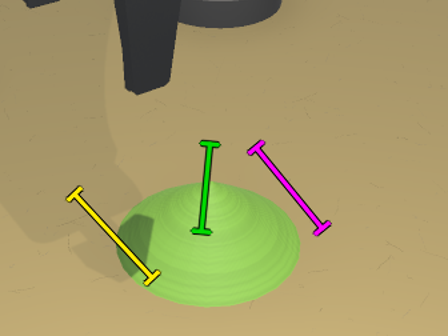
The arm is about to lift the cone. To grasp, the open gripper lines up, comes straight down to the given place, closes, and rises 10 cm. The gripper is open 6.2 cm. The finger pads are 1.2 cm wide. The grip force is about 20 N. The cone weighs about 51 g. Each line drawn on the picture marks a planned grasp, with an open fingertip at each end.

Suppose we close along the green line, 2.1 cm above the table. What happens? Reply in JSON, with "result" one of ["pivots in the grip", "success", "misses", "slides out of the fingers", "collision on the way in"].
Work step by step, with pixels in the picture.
Open fingertips: (201, 231) and (209, 144)
Way in: clear.
The fingers overlap it by 1.0 cm from their tips.
They meet a corner or a slope.
That's too steep for friction to hold.
Answer: {"result": "slides out of the fingers"}
